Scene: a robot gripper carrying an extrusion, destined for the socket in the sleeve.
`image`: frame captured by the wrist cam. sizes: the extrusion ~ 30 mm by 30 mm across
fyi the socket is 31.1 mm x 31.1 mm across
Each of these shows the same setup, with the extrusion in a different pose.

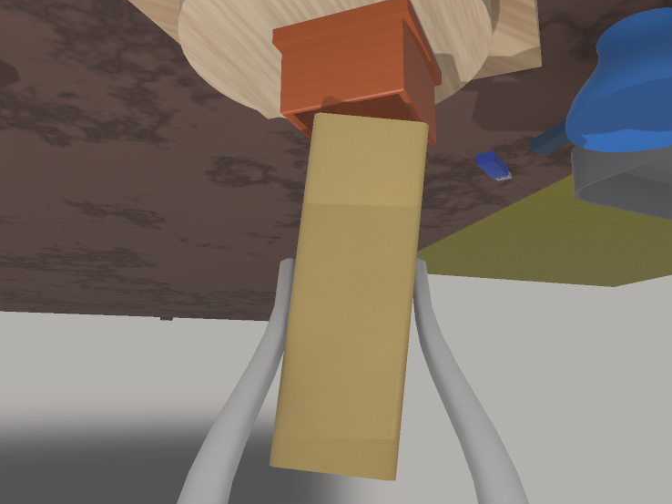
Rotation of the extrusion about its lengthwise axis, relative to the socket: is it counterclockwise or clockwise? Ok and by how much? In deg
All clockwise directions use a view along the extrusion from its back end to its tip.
Clockwise, 20 degrees
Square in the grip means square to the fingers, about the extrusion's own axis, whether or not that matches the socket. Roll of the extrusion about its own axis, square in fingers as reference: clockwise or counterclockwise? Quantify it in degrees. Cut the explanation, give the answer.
Counterclockwise, 1 degree
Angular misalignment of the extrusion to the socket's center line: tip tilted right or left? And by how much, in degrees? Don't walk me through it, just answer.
Right, 6 degrees

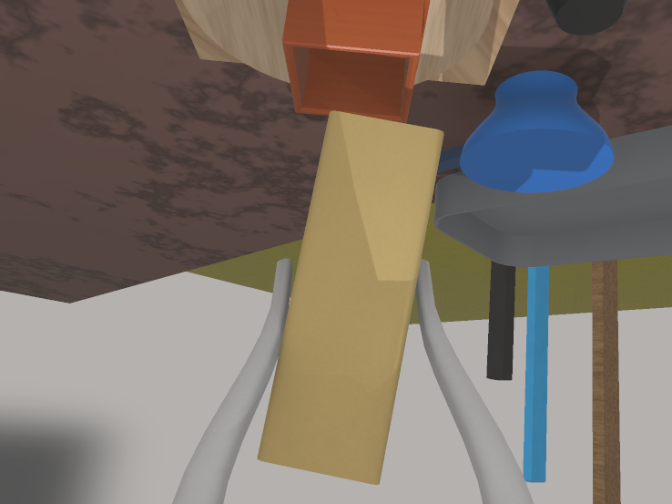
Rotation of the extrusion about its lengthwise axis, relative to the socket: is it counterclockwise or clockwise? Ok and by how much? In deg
0 degrees
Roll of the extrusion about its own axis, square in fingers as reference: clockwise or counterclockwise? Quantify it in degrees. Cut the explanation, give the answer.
Counterclockwise, 1 degree
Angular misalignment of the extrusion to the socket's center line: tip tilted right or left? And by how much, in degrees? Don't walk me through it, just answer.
Right, 5 degrees

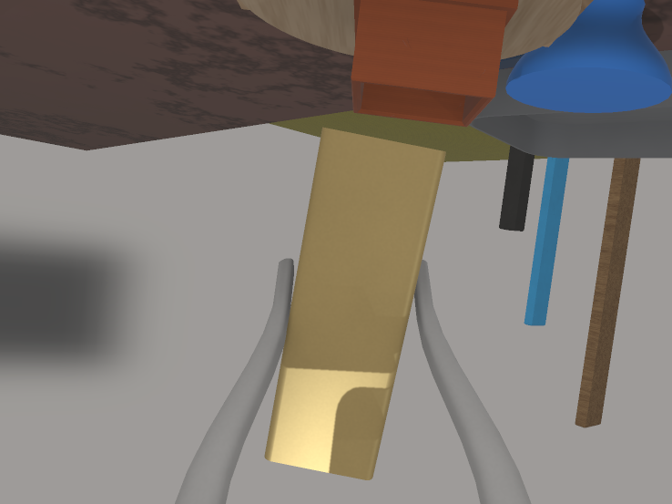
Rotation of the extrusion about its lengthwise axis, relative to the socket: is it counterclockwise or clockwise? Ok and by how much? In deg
0 degrees
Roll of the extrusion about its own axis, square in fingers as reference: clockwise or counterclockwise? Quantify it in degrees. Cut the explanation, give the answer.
Counterclockwise, 3 degrees
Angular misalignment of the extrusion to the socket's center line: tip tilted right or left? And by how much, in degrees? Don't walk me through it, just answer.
Right, 4 degrees

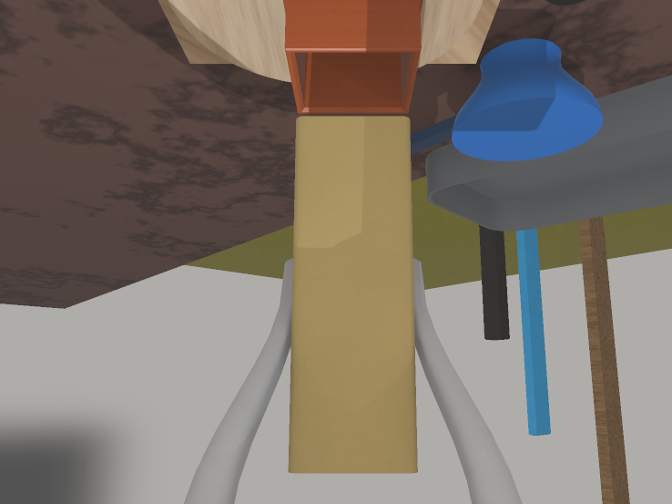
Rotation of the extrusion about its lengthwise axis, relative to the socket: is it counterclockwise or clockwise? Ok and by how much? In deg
0 degrees
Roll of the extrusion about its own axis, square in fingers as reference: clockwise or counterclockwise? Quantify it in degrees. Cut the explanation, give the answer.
0 degrees
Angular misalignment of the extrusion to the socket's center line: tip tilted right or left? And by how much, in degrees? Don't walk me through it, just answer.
0 degrees
